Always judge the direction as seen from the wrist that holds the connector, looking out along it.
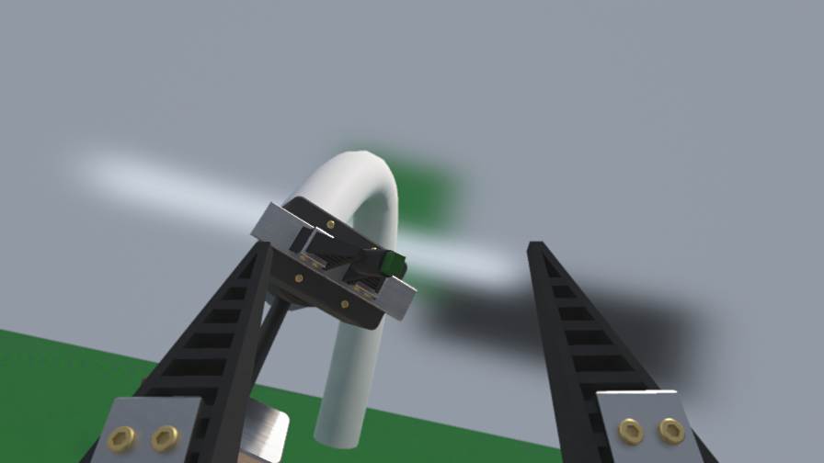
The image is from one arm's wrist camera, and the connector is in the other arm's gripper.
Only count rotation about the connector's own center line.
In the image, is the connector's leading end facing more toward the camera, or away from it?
Toward

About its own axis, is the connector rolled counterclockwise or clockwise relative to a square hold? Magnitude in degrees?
Clockwise, 8°
